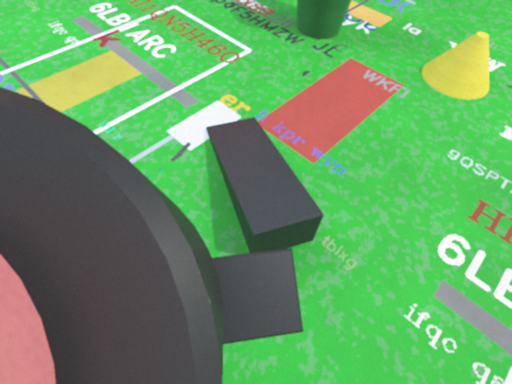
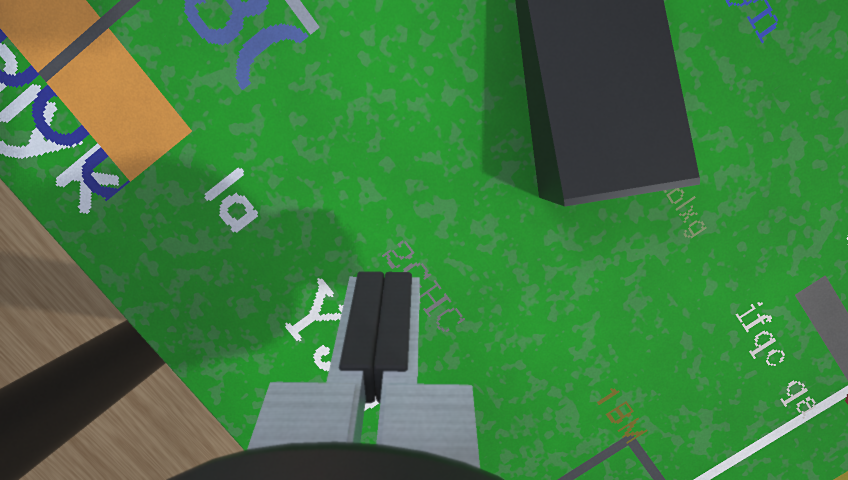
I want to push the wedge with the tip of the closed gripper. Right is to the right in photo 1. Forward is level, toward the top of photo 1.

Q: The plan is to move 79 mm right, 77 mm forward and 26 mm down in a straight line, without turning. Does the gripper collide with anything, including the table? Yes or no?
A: Yes
